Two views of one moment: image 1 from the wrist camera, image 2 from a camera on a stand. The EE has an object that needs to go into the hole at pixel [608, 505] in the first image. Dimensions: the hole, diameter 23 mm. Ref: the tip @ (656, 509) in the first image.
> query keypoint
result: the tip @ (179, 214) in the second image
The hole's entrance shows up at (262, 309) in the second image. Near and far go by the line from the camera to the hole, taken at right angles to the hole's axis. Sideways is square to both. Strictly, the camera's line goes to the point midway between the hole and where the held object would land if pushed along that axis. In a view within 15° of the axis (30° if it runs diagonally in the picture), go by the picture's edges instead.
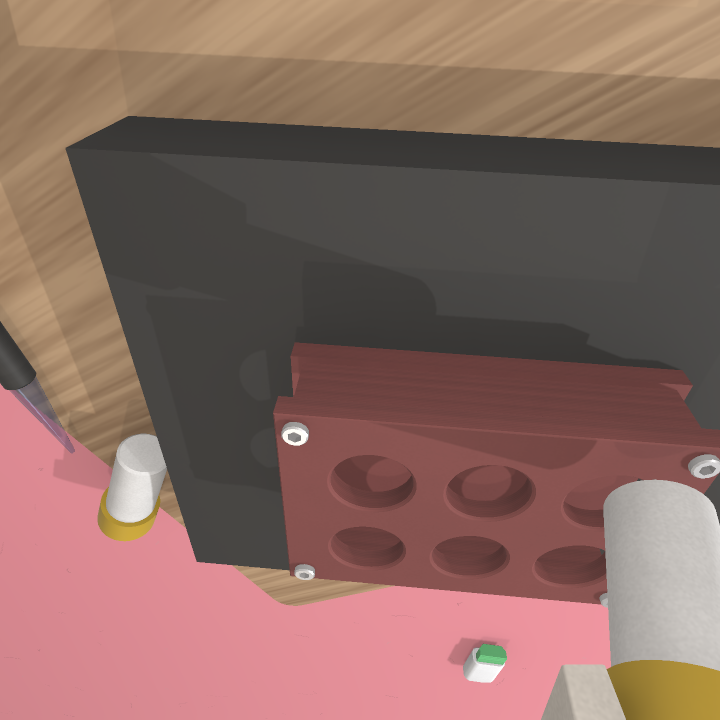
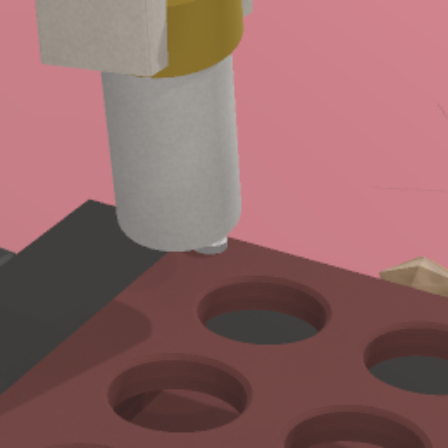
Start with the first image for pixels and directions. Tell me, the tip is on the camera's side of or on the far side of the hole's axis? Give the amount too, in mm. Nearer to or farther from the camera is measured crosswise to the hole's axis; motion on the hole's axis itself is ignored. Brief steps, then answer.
The first image: tip at (656, 509), hole at (608, 505)
The second image: tip at (179, 214), hole at (262, 309)
Let g be the gap along the axis, d the offset away from the first image's camera, and s the offset to the right in the first image
s ≈ 9.8 mm
In the first image it looks 3.1 mm out along the axis: 0.83 g + 0.56 d - 0.02 s = 3.1
In the second image it looks -15.6 mm across the axis (right is positive): 0.99 d - 0.15 s = -15.6
Solving: g = 13.6 mm, d = -14.3 mm
=> 14.3 mm to the camera's side
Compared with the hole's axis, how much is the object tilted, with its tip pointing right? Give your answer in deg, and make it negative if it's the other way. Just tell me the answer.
13
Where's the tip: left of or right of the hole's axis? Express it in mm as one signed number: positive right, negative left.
9.8
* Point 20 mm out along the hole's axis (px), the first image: (635, 575)
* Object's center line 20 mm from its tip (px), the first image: (669, 592)
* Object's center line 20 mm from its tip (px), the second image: (171, 125)
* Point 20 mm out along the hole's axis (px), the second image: (269, 208)
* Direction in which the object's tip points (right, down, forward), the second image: [0.00, 0.75, 0.66]
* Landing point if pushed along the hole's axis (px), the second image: (176, 282)
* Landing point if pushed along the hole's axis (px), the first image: (635, 462)
